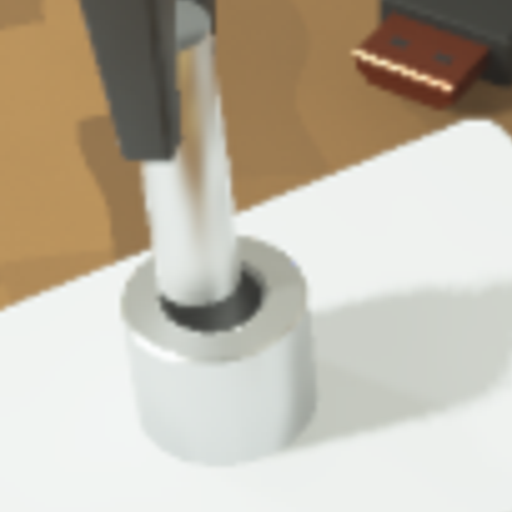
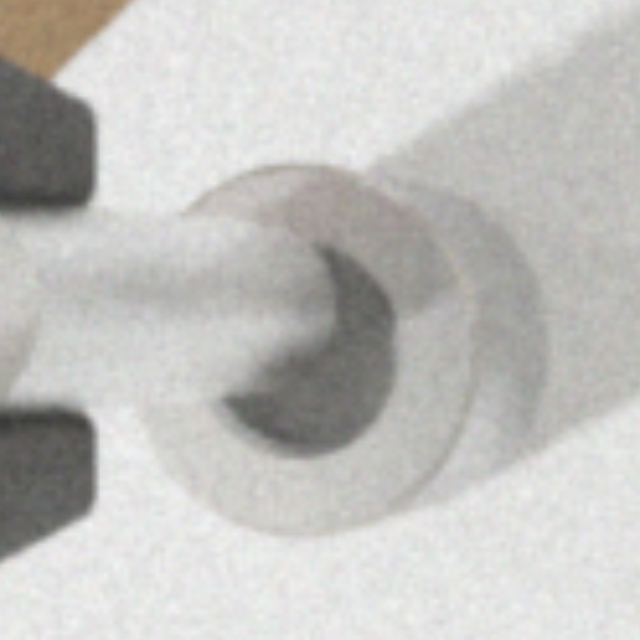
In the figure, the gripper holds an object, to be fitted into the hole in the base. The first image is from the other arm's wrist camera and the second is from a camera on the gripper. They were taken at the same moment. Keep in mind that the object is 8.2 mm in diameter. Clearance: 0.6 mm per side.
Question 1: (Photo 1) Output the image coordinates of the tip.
(199,276)

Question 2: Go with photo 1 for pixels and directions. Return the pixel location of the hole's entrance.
(213,294)

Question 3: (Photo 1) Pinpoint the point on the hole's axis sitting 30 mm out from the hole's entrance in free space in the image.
(183,56)

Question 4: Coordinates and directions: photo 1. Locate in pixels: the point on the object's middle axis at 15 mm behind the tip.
(183,162)

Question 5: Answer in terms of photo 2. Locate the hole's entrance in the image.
(296,350)

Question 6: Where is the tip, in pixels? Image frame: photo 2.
(256,307)

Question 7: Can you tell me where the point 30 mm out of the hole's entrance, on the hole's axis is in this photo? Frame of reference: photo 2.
(7,365)

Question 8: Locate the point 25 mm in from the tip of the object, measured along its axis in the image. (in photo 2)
(19,309)

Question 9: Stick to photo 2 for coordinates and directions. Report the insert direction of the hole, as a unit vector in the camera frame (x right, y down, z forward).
[0.26, 0.00, 0.97]

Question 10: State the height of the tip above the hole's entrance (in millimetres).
0.2 mm

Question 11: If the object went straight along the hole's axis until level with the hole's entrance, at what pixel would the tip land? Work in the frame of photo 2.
(258,307)

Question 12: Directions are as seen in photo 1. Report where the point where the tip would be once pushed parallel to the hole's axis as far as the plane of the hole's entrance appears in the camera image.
(199,278)

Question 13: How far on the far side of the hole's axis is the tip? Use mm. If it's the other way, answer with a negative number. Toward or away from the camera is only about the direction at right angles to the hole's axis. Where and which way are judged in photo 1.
2.6

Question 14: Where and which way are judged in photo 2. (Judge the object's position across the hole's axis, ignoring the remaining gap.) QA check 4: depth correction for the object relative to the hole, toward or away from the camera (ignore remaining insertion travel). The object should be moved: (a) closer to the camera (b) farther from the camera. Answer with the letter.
a

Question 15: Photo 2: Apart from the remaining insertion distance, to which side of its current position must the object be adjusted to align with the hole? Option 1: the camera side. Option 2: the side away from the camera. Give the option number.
1
